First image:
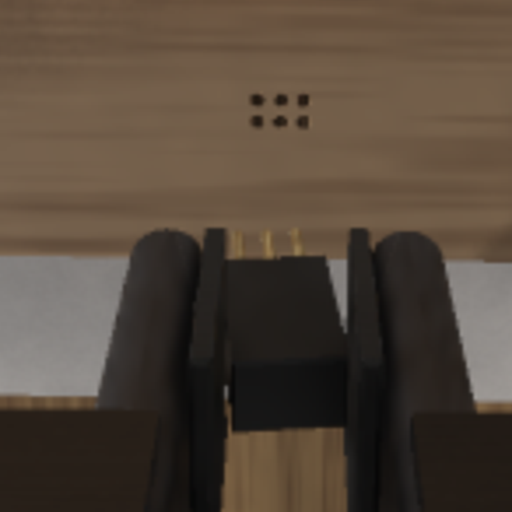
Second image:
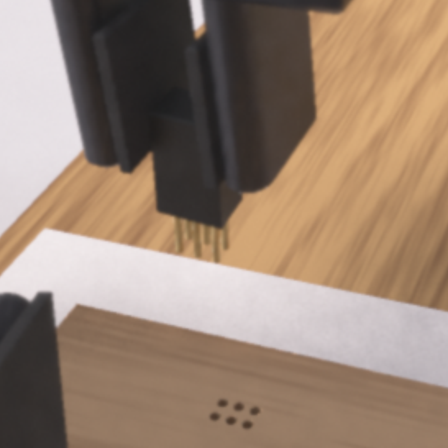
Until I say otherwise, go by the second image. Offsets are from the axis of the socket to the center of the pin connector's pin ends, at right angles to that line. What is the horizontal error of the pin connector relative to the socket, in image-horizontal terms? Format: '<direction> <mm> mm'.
left 1 mm
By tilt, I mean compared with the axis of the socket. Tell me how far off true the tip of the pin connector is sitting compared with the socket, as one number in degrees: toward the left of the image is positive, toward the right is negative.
5°
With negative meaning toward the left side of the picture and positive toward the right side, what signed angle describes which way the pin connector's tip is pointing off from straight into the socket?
-5°
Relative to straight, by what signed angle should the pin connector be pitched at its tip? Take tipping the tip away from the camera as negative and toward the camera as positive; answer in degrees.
+3°
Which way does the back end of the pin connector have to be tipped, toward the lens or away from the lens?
Away from the lens
